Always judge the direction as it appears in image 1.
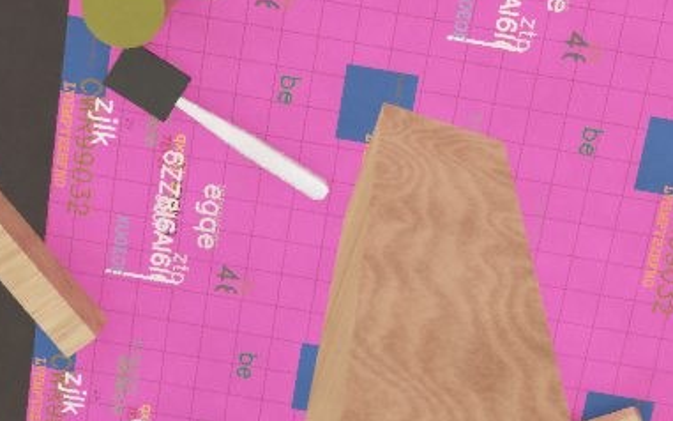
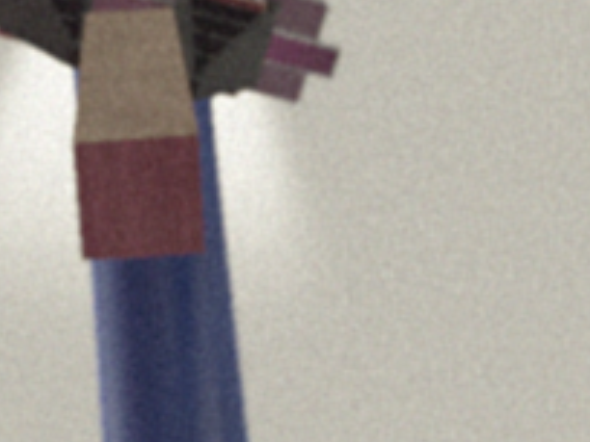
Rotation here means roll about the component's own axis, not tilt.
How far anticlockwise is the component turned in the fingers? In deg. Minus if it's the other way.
-19
